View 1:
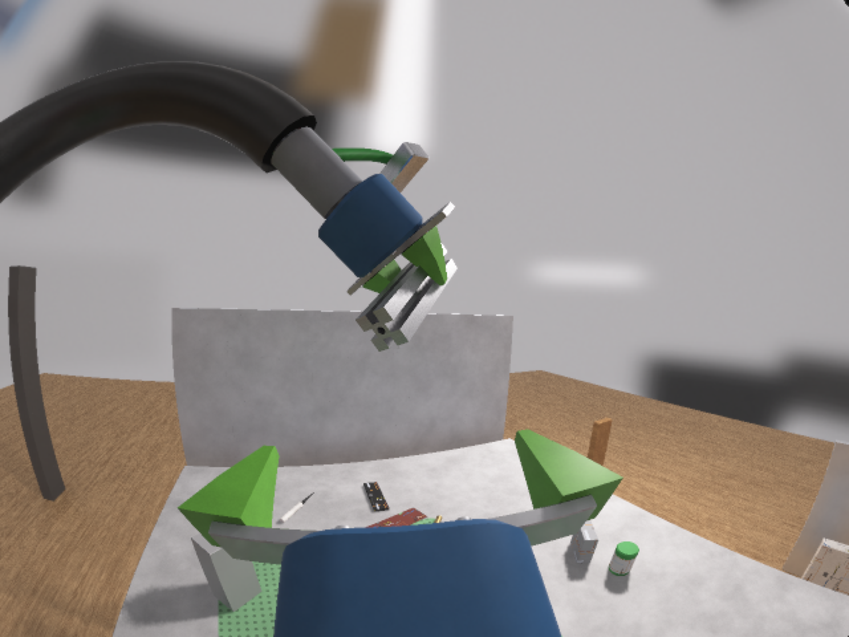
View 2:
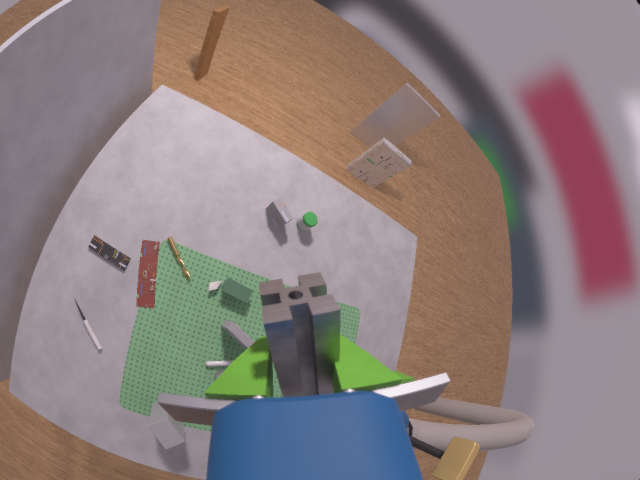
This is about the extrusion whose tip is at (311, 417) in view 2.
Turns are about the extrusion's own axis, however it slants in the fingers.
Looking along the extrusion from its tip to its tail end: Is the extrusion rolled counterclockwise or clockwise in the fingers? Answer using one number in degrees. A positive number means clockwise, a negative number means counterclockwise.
+8

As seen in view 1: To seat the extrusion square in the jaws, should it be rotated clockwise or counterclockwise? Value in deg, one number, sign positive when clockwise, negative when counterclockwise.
-8

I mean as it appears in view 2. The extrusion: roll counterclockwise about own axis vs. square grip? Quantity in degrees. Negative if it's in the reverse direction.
+8
